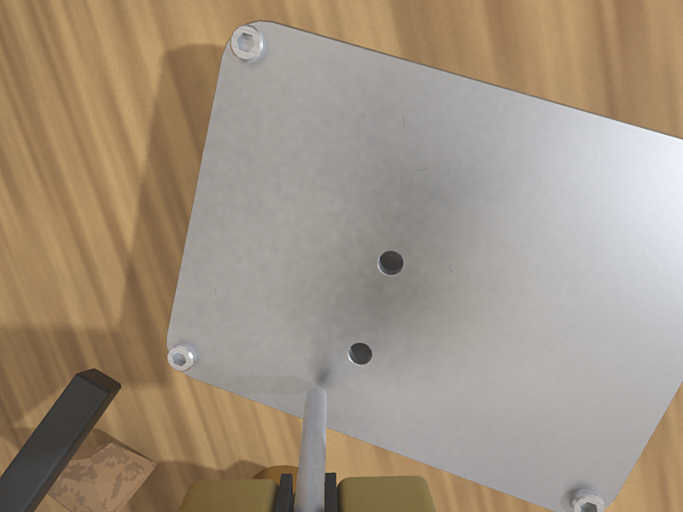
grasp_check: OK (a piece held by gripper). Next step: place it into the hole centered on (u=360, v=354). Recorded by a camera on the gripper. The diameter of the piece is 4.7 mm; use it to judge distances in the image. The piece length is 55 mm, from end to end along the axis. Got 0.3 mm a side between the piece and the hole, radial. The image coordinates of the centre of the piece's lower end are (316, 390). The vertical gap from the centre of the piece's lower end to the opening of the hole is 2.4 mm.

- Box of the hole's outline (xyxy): [348, 343, 371, 364]
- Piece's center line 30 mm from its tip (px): (311, 477)
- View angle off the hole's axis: 26.9°
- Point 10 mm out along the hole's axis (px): (353, 375)
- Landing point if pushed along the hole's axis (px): (318, 385)
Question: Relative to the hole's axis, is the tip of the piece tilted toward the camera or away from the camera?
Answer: Away
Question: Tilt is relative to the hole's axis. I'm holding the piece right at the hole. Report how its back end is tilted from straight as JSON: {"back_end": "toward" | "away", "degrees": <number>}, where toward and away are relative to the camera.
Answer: {"back_end": "toward", "degrees": 6.6}
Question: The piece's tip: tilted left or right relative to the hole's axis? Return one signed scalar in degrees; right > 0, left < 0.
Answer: -9.8
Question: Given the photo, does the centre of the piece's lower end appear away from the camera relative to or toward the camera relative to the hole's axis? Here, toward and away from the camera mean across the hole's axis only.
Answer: Away
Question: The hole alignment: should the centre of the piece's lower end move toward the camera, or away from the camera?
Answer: Toward
